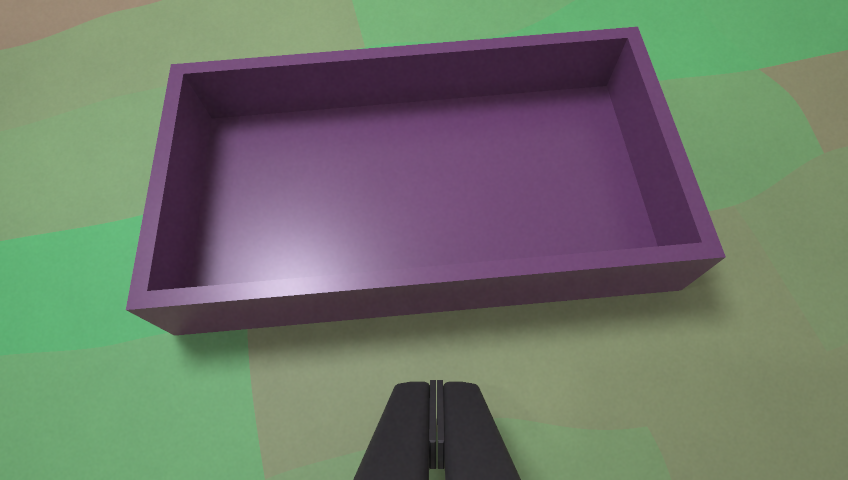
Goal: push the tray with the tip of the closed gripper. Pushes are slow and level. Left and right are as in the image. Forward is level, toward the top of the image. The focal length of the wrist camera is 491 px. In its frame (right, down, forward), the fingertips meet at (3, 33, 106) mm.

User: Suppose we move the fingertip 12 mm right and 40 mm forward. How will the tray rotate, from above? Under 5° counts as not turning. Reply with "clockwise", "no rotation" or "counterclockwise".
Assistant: counterclockwise

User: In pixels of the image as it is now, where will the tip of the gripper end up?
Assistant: (481, 226)
